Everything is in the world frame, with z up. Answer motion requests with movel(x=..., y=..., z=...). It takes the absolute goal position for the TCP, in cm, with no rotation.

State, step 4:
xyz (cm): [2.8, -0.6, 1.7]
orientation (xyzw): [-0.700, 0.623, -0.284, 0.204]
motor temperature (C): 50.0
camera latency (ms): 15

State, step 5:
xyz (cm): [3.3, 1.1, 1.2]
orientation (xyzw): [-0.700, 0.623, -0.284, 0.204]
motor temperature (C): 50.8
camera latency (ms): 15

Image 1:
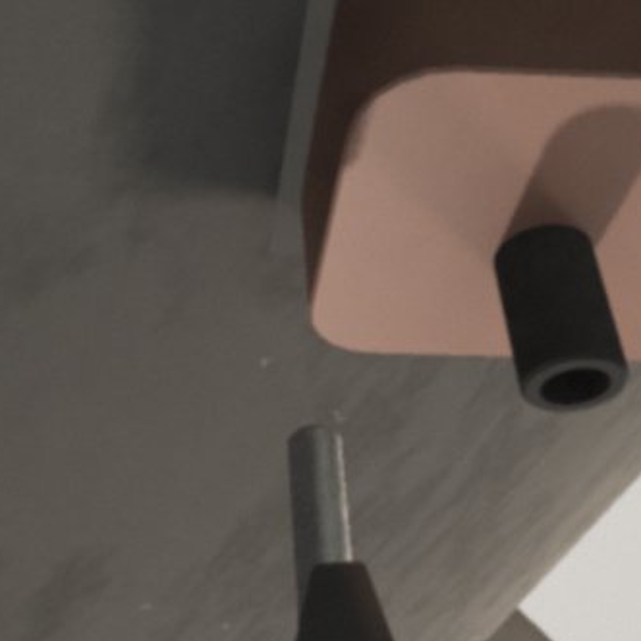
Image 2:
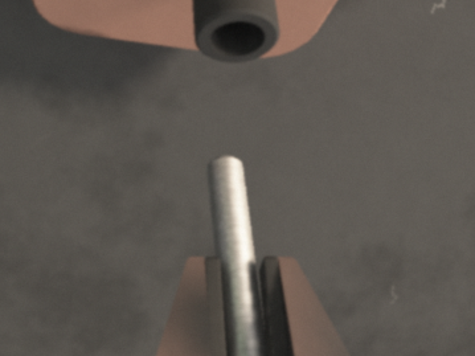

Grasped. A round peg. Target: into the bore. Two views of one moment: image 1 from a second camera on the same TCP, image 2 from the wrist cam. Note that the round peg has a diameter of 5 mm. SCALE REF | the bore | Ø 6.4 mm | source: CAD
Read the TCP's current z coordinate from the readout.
1.2 cm
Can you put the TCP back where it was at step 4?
movel(x=2.8, y=-0.6, z=1.7)
